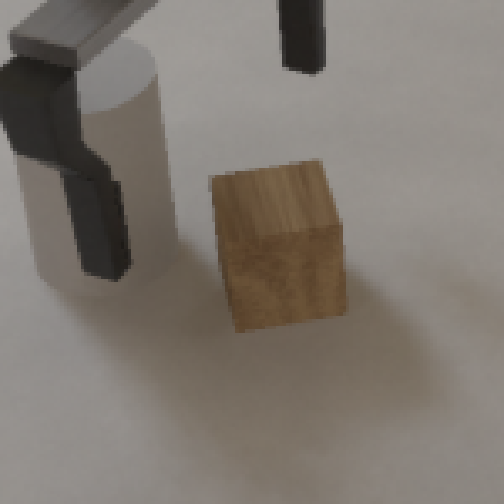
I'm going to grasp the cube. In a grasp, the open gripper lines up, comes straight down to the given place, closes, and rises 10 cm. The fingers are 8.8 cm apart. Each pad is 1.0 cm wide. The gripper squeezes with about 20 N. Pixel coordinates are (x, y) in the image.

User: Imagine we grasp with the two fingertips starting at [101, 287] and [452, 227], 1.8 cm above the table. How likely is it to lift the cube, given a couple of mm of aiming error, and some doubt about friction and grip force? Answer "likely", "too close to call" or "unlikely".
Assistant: likely
